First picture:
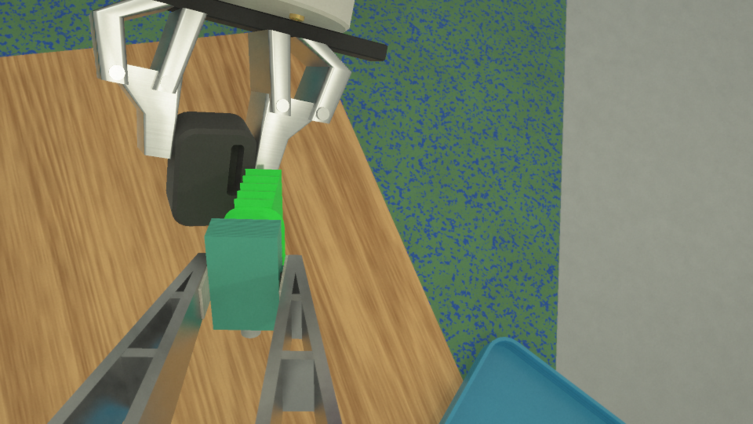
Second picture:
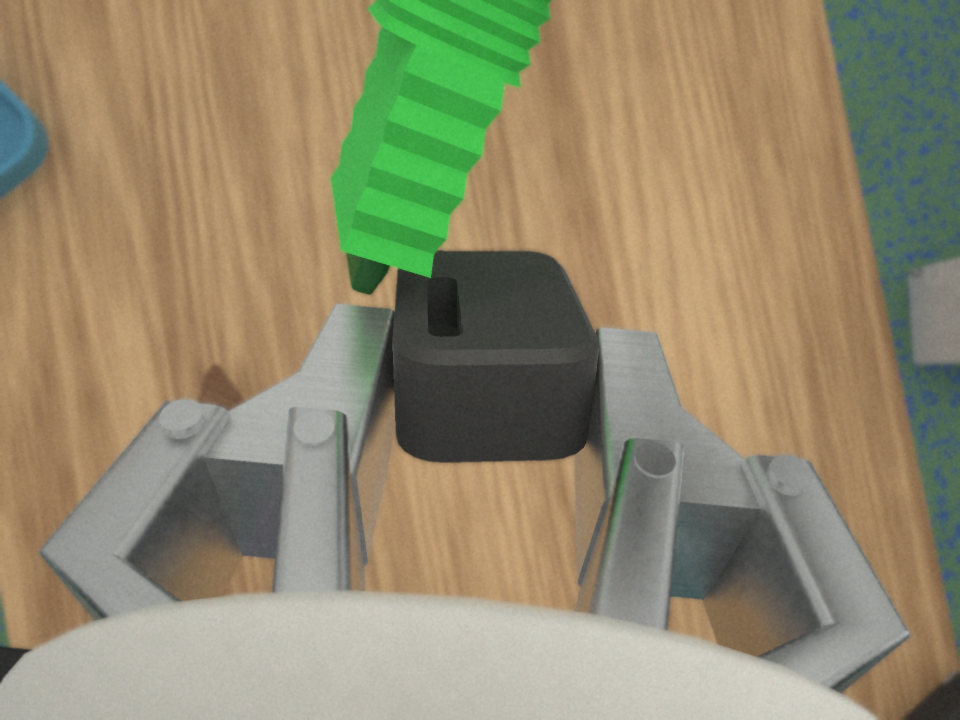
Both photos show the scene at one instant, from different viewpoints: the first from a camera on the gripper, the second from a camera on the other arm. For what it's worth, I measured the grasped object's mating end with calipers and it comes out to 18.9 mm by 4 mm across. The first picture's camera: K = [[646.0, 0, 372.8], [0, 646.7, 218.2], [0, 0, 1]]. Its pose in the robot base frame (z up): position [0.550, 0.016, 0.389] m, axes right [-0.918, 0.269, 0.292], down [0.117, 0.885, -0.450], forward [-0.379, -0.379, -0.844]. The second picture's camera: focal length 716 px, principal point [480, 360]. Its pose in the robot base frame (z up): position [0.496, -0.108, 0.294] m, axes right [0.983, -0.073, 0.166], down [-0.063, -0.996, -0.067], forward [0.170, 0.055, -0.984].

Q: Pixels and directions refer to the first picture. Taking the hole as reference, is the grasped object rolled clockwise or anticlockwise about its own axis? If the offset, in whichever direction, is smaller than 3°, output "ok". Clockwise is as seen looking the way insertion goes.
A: anticlockwise
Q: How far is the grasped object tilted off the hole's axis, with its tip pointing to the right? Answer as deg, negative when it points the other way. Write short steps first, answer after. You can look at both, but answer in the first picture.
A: Tip at [267, 196]
50 mm back along its center line: [246, 275]
If it were straight, that would be at [311, 277]
The difference has a component of 56.0 px to the left
At about 3.5 px/mm, that's 56.0 / 3.5 = 16.0 mm
Its back end leans asin(16.0 / 50) = 19° that way, so its tip points to the right
Final answer: 19
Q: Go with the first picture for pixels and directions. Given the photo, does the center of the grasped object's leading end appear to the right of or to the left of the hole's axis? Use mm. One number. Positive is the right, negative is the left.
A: 5.7
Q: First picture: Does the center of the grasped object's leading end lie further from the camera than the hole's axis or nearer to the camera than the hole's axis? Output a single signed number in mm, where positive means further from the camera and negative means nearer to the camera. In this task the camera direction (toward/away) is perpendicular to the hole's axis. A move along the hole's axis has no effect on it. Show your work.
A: The first picture: tip at [267, 196], hole at [235, 170]
The second picture: tip at [358, 271], hole at [443, 304]
Let g be the gap along the axis, d the offset away from the first picture's camera, and s the offset to the right in the first picture
s ≈ 5.7 mm
In the first picture it looks 12.9 mm out along the axis: 0.49 g + 0.87 d - 0.02 s = 12.9
In the second picture it looks 4.8 mm out along the axis: 0.91 g + 0.36 d - 0.22 s = 4.8
Solving: g = 0.9 mm, d = 14.4 mm
Final answer: 14.4
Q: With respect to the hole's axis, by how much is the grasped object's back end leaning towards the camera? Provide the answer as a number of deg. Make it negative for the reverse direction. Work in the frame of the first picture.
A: 11
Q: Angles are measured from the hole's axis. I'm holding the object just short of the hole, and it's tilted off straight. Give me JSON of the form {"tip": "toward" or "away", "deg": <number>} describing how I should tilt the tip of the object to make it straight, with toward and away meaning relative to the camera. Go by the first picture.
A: {"tip": "toward", "deg": 11}
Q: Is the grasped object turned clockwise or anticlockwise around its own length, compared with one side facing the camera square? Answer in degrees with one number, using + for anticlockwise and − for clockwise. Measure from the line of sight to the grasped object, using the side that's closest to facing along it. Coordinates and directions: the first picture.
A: 15
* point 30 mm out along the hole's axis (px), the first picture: [257, 214]
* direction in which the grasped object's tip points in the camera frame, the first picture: [-0.02, -0.48, 0.88]
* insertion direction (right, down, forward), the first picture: [-0.38, -0.50, 0.78]
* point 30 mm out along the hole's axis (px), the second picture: [444, 69]
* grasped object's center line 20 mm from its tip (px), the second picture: [406, 141]
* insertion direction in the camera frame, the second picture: [-0.03, 0.87, 0.49]
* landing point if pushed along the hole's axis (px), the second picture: [358, 277]
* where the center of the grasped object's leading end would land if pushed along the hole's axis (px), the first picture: [266, 195]
